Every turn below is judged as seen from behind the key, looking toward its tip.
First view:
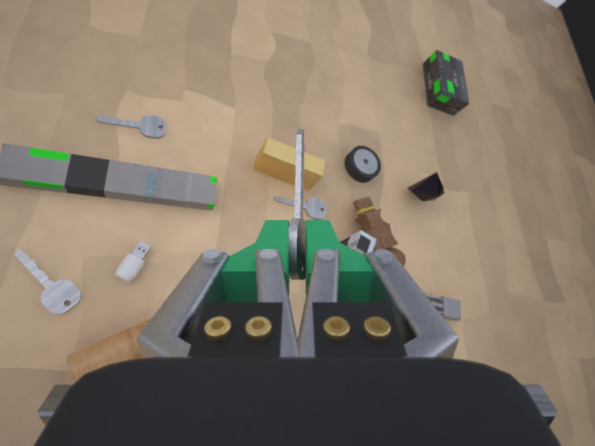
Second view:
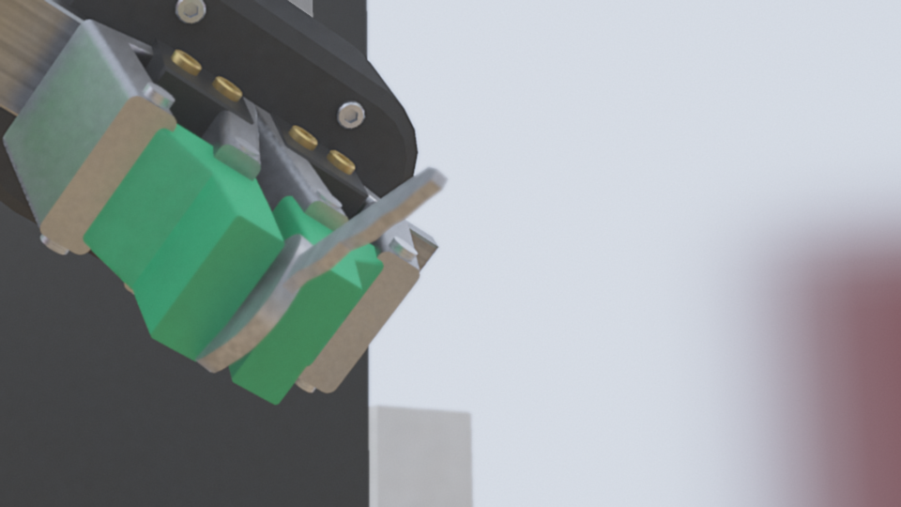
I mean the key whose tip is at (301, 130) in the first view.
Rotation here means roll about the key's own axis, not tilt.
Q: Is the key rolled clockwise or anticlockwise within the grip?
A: Anticlockwise
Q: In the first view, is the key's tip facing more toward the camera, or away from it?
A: Away
